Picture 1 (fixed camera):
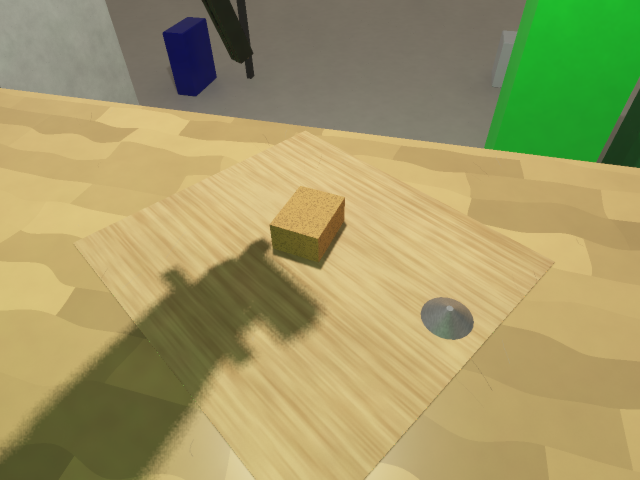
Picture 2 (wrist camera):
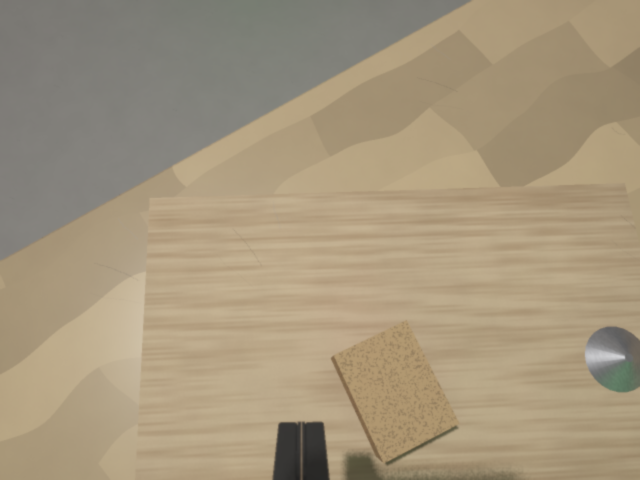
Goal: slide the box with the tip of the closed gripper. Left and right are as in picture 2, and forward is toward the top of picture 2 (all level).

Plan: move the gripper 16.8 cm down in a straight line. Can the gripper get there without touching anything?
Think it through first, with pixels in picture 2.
Path of the gripper's tip: (301, 442) to (301, 415)
Height above the table: 16.1 cm to -0.7 cm
After 16.0 cm, a finger hits the table at (299, 426).
Answer: No
